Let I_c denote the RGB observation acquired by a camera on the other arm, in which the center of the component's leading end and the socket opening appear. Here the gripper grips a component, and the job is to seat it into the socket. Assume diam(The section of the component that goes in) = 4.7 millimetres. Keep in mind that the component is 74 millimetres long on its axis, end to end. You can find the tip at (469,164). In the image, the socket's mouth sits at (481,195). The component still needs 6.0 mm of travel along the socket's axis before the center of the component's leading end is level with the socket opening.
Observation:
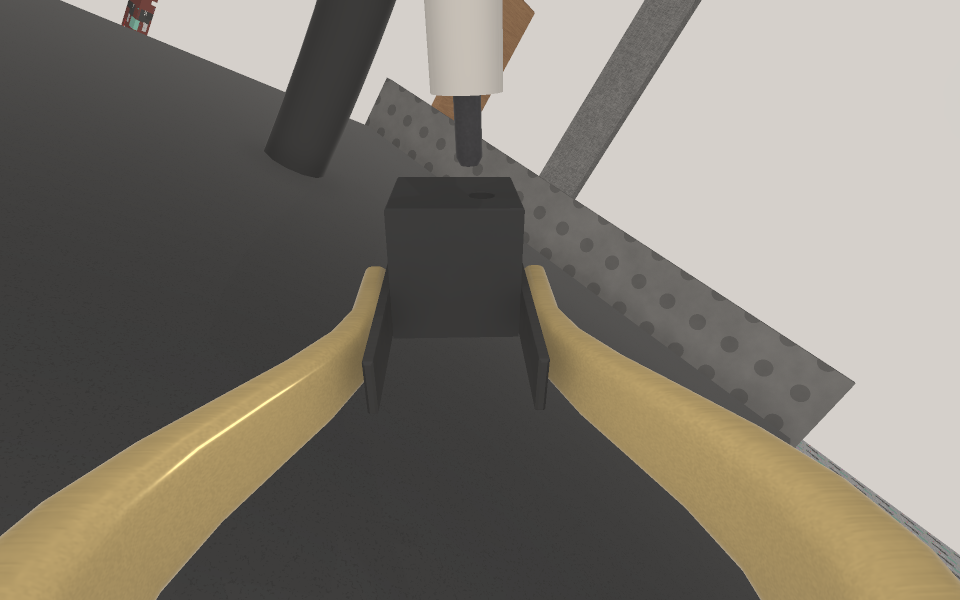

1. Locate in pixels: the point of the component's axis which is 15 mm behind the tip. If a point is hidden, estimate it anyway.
(466,73)
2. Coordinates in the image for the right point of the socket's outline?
(494,195)
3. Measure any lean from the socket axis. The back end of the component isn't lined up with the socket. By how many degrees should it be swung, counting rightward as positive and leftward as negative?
+2°
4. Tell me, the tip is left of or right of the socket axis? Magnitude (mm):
2.2 mm left
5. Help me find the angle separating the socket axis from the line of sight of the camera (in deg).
75
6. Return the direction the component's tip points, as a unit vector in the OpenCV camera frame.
[0.03, 0.89, 0.45]
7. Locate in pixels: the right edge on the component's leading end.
(478,164)
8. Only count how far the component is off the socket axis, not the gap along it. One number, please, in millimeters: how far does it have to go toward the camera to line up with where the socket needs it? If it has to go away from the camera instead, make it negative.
-1.7 mm
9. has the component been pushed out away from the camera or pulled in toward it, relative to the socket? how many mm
pulled in toward the camera, 1.7 mm
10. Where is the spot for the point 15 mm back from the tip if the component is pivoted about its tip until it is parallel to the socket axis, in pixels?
(469,73)
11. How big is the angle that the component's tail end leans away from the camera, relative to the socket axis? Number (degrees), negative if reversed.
-1
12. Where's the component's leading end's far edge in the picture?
(469,162)
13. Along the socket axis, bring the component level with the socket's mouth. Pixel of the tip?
(469,197)
